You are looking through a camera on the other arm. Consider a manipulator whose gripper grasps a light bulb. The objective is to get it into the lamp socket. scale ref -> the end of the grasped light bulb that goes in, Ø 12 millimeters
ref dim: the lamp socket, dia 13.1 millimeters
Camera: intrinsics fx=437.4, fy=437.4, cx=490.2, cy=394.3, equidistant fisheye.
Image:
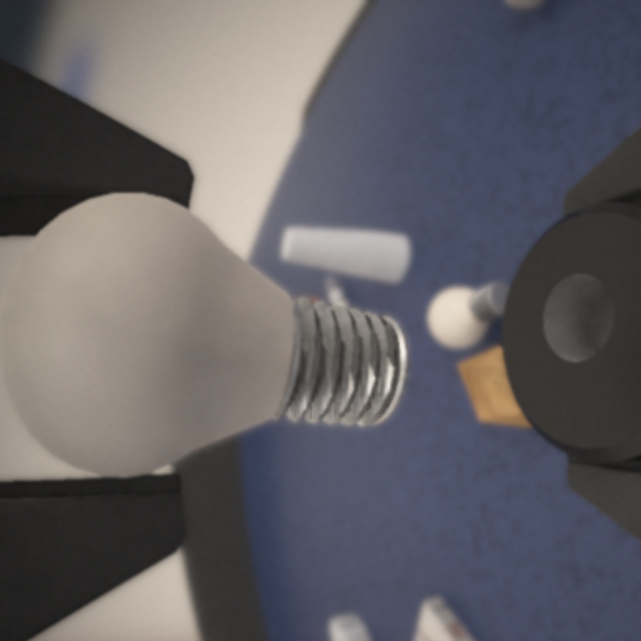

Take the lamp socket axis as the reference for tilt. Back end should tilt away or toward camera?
away
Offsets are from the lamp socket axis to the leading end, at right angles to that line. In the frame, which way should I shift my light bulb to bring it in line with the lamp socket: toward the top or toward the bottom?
top
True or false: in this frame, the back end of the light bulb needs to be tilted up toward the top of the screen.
False
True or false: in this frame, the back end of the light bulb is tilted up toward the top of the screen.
True
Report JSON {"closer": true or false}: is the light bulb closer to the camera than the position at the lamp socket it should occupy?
{"closer": false}
